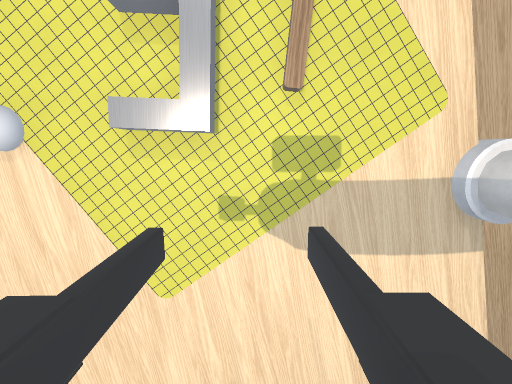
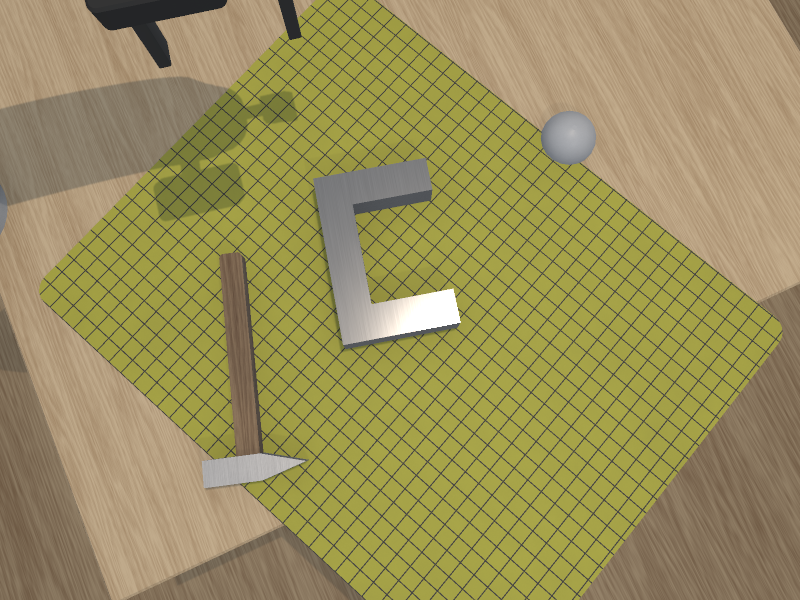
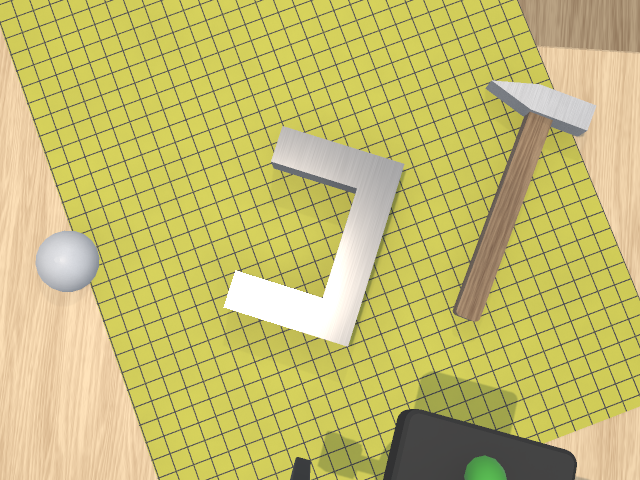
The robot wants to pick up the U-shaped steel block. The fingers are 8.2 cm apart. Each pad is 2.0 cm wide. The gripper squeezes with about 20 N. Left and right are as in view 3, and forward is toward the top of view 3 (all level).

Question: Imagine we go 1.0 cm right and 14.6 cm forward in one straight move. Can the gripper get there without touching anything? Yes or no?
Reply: Yes
